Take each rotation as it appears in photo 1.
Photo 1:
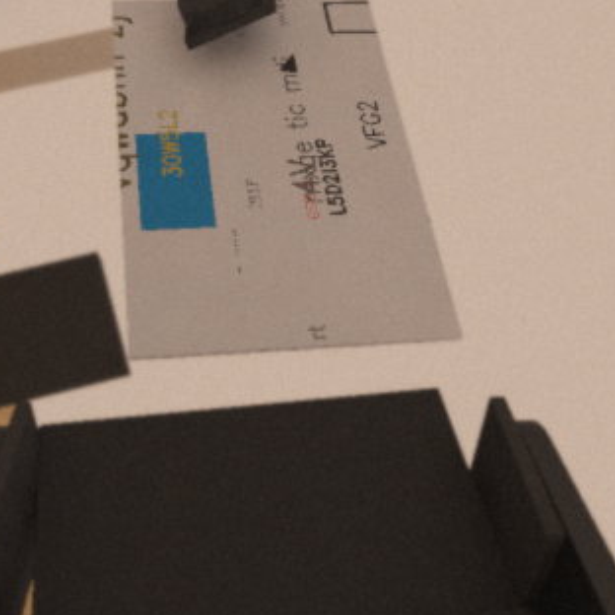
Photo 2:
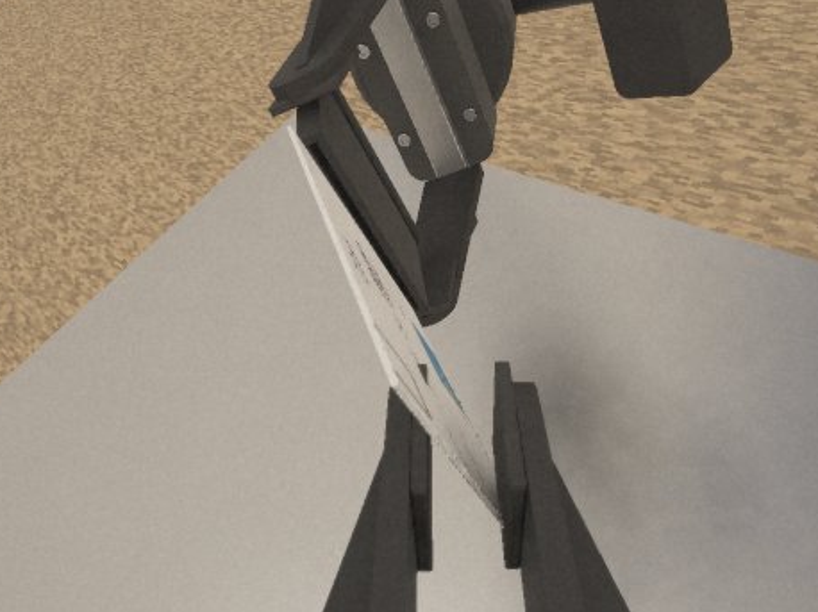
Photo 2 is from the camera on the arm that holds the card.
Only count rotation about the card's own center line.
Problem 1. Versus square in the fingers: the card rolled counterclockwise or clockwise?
clockwise
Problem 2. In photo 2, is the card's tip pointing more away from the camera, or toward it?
away
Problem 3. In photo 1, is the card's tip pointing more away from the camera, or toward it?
toward
